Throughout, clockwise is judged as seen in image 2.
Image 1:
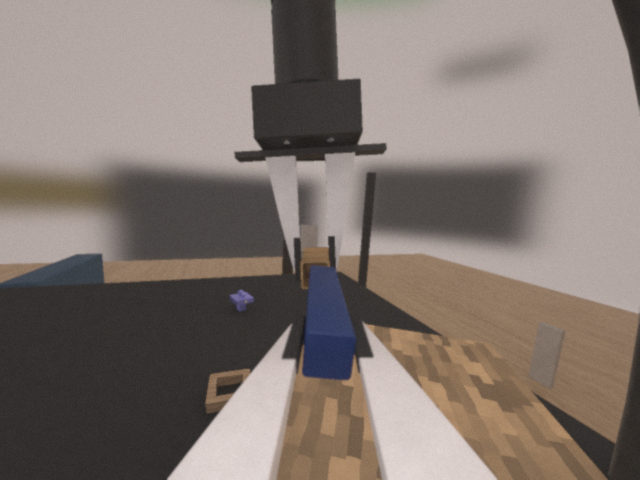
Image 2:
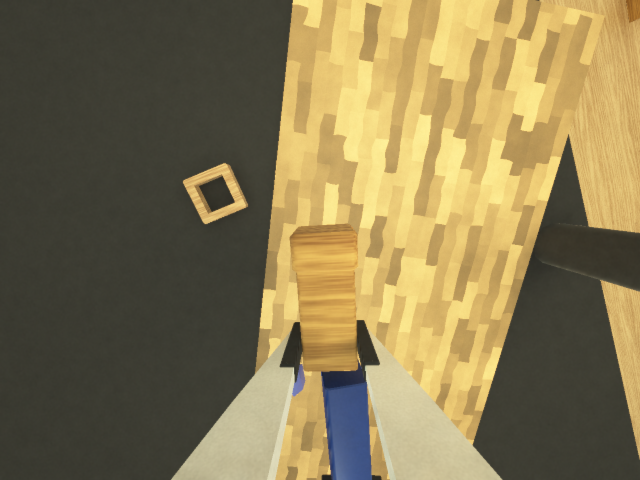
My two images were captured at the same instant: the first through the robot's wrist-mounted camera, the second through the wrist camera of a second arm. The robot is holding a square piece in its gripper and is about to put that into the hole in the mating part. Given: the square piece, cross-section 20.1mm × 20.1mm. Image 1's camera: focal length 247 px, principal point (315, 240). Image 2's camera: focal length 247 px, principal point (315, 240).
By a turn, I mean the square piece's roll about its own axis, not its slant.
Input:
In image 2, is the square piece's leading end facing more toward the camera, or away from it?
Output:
toward
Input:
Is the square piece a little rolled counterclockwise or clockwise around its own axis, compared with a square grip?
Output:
counterclockwise
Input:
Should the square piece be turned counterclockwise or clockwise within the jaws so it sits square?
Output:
clockwise
